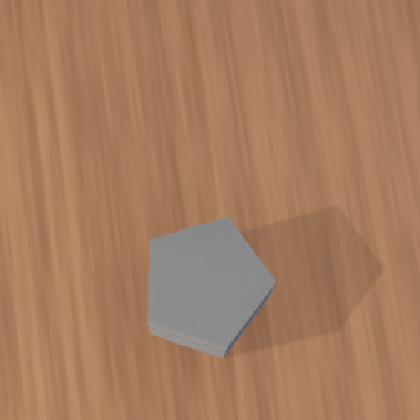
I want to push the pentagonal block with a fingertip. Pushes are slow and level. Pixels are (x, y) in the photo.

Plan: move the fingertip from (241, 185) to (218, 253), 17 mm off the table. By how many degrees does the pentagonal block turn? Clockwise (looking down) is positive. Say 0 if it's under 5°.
0
